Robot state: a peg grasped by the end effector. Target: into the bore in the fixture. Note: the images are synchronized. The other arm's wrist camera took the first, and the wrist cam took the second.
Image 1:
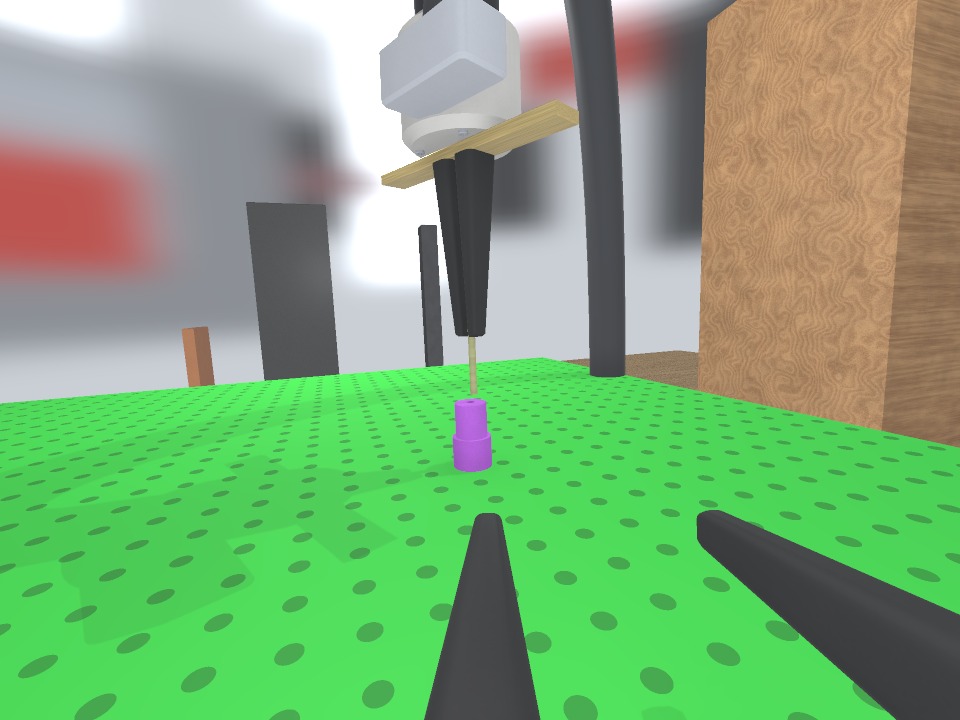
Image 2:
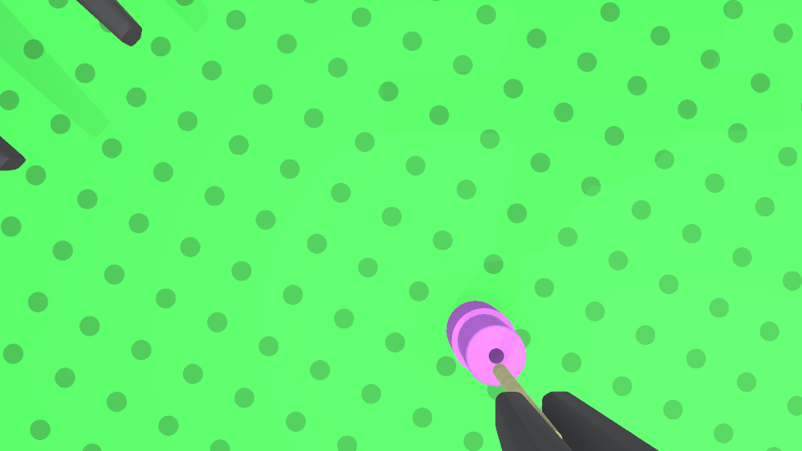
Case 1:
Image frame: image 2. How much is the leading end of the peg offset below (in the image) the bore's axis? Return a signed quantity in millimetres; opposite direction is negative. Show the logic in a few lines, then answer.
Tip at (499, 370), bore at (496, 356)
Gap along the axis ≈ 4.0 mm
Pushed straight in, it lands at (496, 366)
Its miss has a component of 10.6 px toward the bottom of the picture
Scale that way ≈ 3.35 px/mm
Offset = 10.6 / 3.35 = 3.2 mm
Final answer: +3.2

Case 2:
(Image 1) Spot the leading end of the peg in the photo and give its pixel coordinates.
(473, 394)

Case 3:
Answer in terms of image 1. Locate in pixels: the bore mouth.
(470, 402)

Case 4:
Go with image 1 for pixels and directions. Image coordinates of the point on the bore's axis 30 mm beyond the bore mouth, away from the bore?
(468, 349)

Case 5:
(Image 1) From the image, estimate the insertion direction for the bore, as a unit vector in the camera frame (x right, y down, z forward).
[0.04, 0.99, 0.13]

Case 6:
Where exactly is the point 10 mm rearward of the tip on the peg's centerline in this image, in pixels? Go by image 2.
(507, 381)

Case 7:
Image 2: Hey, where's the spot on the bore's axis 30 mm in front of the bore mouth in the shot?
(523, 389)

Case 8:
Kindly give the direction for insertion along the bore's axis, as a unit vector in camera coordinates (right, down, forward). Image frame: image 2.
[-0.01, 0.01, 1.00]

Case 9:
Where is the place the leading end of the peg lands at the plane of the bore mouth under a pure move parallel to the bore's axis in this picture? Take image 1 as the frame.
(474, 400)

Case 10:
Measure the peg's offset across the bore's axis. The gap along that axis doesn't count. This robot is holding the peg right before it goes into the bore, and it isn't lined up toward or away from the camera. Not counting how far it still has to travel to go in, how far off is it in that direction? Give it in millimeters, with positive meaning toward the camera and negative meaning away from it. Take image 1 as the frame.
-2.3 mm

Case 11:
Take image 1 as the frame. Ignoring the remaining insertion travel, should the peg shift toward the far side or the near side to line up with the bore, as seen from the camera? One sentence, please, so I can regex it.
It should shift toward the near side.
